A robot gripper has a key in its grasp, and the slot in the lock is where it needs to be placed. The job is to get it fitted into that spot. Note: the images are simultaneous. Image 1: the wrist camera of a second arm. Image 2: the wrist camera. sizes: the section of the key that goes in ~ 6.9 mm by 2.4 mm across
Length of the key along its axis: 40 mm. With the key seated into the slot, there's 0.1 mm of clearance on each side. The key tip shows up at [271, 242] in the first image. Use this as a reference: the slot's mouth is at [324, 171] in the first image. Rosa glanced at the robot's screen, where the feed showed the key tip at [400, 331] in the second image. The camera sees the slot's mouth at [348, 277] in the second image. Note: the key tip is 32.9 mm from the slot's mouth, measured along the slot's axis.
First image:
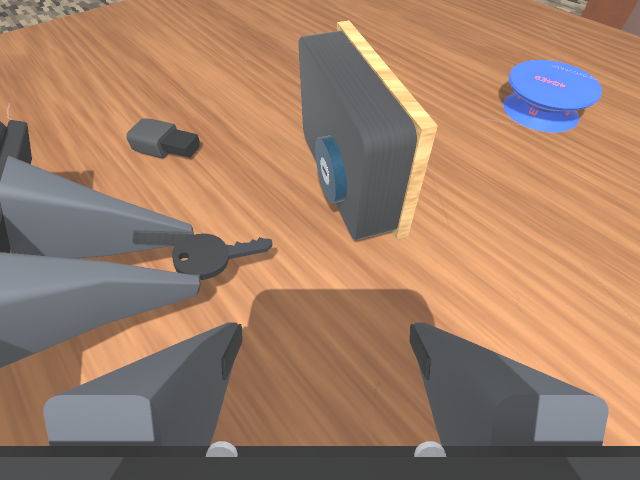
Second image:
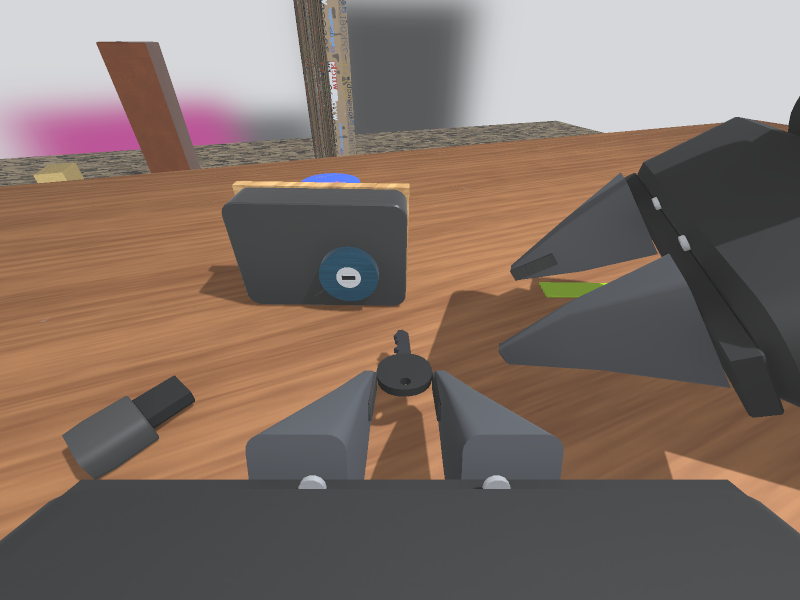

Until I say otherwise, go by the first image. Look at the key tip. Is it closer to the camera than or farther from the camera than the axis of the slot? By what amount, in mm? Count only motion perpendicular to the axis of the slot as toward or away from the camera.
Closer, 13 mm
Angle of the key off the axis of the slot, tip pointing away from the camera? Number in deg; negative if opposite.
+9
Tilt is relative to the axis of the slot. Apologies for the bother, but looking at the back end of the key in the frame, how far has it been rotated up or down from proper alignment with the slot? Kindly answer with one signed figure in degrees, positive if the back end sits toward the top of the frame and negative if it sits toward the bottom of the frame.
+4°
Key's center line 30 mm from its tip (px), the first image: [199, 256]
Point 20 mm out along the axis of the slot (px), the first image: [283, 180]
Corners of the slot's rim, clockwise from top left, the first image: [322, 164], [327, 174], [327, 178], [322, 168]
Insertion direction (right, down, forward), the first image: [0.95, -0.25, 0.19]
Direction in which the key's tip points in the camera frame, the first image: [0.92, -0.18, 0.36]
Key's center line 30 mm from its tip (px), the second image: [404, 374]
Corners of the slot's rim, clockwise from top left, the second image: [341, 275], [355, 275], [355, 279], [342, 279]
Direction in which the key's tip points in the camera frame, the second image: [-0.06, -0.46, 0.89]
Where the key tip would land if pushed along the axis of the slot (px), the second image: [401, 290]
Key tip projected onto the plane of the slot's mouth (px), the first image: [344, 224]
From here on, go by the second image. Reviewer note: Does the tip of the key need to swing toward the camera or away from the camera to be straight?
The tip needs to swing 10° toward the camera.
